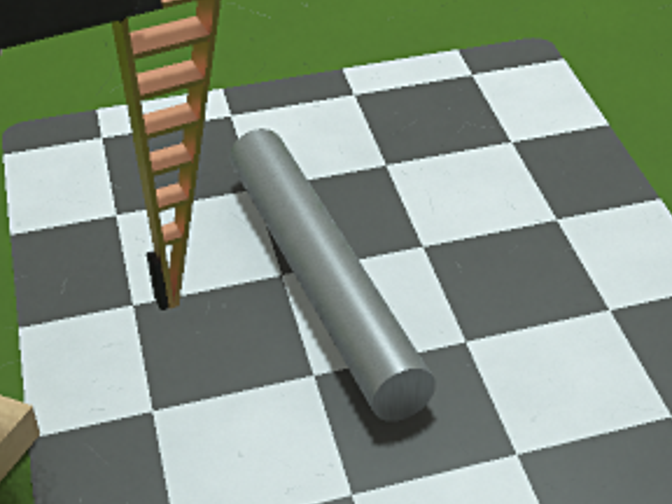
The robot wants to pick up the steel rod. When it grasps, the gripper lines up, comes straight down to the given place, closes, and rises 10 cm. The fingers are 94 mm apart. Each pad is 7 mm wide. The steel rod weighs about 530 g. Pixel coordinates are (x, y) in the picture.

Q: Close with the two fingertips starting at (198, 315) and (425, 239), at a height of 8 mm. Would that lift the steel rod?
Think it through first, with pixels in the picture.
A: Way in: clear.
The fingers overlap it by 15 mm from their tips.
Width at the pads: 23 mm
Once gripped, the pads press on it head-on.
Weight: about 530 g
Center of mass: (322, 261), 3 mm horizontally from the middle of where it's gripped
The pads can hold that.
Answer: Yes
